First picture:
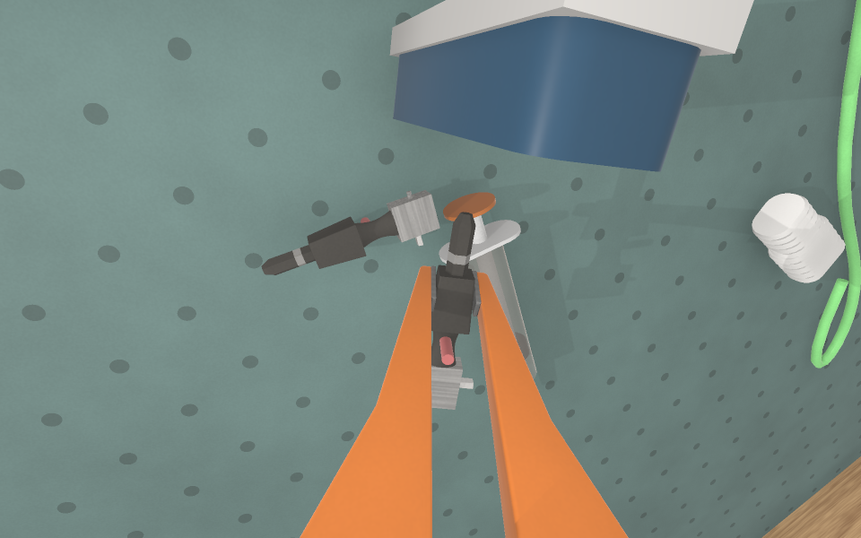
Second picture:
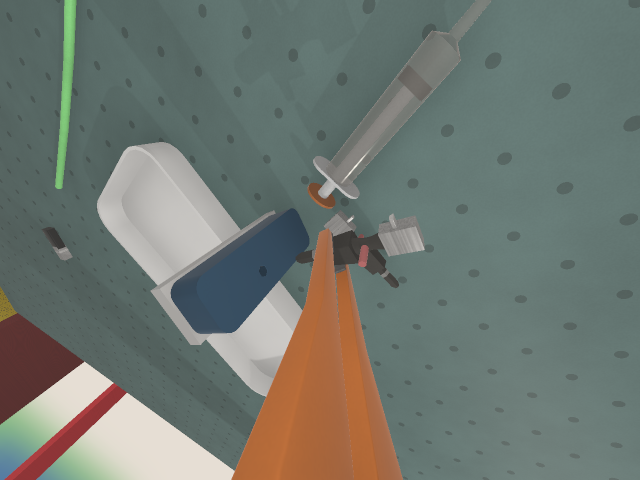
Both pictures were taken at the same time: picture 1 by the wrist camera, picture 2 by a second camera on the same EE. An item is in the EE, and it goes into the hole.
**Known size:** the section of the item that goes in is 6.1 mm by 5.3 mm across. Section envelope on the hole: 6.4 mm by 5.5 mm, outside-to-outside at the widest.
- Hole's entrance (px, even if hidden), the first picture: [489, 138]
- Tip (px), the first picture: [466, 213]
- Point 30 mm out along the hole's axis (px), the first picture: [467, 260]
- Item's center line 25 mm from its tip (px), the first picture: [451, 299]
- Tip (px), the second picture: [297, 258]
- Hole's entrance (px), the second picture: [263, 271]
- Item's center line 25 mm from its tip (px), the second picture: [340, 249]
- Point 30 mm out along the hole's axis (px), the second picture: [310, 261]
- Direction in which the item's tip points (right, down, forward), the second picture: [-0.85, 0.21, 0.49]
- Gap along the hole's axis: 19 mm
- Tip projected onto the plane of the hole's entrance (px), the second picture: [269, 264]
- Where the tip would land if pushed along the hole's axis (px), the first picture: [479, 136]
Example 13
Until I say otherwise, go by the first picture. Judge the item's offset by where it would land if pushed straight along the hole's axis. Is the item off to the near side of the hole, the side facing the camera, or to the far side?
far
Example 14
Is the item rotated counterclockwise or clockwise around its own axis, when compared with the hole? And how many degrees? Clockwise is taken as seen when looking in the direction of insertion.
17 degrees counterclockwise
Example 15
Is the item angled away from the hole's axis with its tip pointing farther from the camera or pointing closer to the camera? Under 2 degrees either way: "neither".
neither
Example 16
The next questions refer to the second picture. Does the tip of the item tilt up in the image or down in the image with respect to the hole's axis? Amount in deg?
0 degrees
